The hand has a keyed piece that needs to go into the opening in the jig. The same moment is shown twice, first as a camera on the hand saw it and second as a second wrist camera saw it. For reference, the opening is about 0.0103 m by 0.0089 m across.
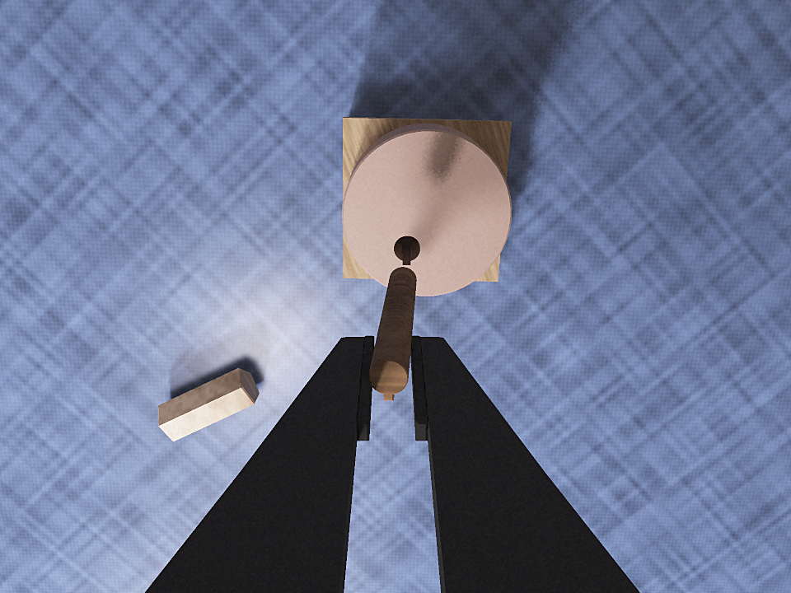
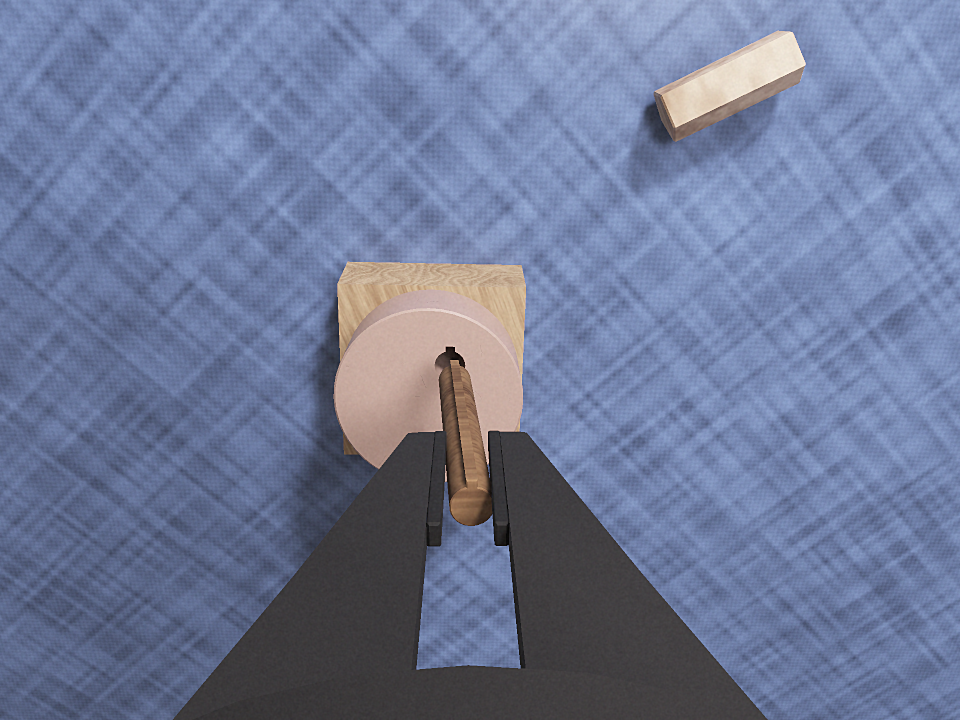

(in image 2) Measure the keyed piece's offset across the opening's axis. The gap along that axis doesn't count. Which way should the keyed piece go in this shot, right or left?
It should go left.
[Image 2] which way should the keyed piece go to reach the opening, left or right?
left
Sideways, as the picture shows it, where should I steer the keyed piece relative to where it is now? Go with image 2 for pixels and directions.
Further left
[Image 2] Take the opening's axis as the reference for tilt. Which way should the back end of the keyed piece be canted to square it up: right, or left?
It should be canted left.
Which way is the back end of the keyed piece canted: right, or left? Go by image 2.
It's canted right.
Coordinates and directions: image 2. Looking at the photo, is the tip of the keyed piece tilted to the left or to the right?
To the left.
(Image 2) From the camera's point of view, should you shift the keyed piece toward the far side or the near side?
The far side
